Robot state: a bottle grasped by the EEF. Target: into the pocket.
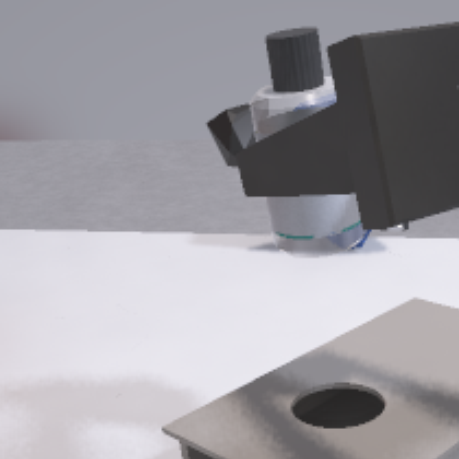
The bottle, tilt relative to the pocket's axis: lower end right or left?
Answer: Right

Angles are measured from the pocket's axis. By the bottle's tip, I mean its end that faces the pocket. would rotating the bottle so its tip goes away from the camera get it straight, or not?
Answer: no

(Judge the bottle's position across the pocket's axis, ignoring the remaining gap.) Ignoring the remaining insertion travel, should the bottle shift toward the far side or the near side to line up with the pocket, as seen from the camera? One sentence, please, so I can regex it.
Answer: It should shift toward the near side.

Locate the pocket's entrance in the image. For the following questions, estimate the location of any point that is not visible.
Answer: (338, 404)

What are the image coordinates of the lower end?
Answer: (321, 242)

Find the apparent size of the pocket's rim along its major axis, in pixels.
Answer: 94 px

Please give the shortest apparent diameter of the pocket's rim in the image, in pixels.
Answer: 45 px

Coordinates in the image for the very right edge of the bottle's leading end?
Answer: (359, 237)

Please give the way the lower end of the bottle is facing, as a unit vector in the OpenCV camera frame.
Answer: [0.13, 0.83, 0.54]

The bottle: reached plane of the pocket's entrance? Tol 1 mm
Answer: No

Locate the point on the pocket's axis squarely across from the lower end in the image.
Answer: (331, 262)

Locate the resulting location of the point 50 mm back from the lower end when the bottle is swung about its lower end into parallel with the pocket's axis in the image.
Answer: (310, 37)

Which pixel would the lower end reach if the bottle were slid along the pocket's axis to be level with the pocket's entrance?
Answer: (328, 377)
